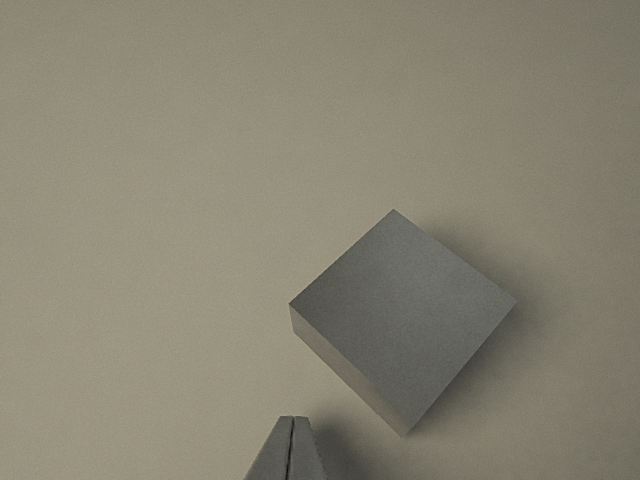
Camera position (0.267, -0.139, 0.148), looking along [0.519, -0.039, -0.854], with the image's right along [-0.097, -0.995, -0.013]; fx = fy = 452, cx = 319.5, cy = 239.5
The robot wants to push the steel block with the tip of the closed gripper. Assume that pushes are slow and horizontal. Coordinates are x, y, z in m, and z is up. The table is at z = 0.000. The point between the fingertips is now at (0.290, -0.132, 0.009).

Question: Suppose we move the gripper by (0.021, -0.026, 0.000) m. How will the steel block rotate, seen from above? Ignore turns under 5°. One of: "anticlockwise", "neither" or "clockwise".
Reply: neither
